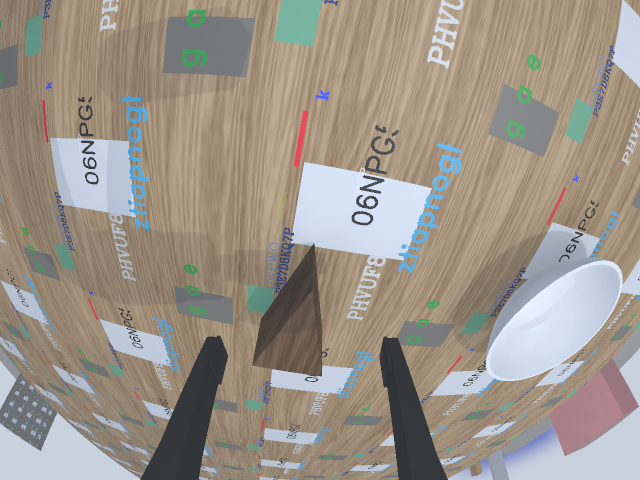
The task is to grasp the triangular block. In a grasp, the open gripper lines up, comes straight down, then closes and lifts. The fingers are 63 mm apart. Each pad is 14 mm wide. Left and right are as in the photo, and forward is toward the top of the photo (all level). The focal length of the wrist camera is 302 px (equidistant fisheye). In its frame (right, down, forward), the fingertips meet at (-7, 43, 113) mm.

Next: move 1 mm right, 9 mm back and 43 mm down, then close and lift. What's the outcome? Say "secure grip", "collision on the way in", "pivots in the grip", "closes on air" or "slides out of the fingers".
secure grip

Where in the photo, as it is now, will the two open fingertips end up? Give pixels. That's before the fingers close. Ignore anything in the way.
(249, 291) and (369, 290)

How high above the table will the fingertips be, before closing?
15 mm
